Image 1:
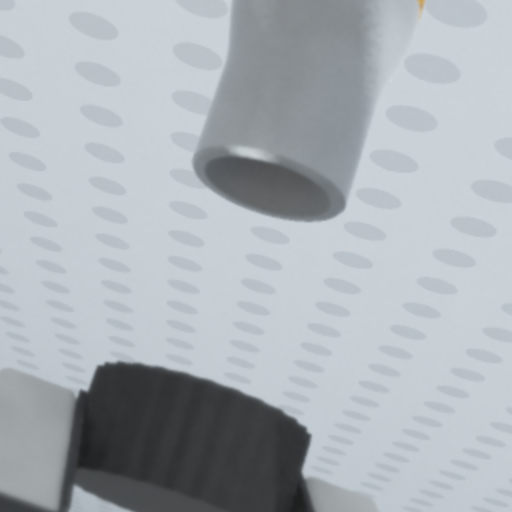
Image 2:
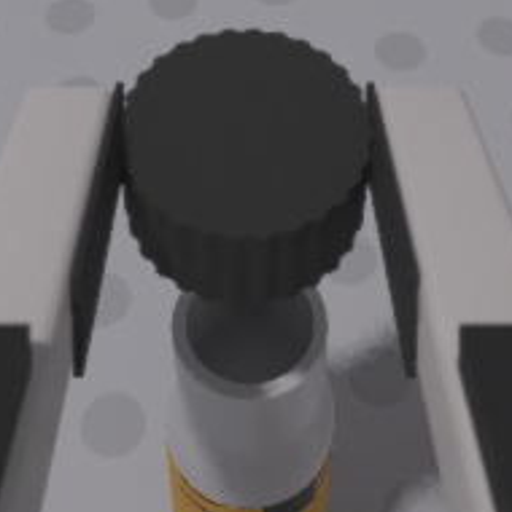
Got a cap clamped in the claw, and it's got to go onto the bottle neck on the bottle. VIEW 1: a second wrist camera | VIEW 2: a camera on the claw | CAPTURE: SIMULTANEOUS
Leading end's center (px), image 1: (202, 405)
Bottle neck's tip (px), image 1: (267, 187)

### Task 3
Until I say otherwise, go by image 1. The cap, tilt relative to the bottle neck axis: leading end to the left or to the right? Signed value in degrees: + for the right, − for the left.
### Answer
0
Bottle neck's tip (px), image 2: (249, 321)
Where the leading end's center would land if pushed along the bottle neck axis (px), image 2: (245, 323)
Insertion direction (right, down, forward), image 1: [0.31, -0.91, 0.28]

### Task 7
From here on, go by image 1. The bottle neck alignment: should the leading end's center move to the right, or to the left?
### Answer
Left
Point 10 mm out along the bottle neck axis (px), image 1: (244, 258)
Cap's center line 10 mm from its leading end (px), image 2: (244, 143)
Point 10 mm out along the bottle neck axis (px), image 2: (250, 281)
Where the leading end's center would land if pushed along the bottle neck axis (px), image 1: (272, 188)
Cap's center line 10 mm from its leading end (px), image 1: (177, 483)

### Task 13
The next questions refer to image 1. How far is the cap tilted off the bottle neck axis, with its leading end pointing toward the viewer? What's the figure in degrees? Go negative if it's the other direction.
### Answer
0

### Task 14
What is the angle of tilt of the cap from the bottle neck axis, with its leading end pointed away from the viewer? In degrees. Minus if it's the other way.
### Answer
0
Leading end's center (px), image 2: (244, 195)

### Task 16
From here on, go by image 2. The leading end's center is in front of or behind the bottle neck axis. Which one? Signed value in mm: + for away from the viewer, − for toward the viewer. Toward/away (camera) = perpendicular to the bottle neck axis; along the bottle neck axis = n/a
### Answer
0
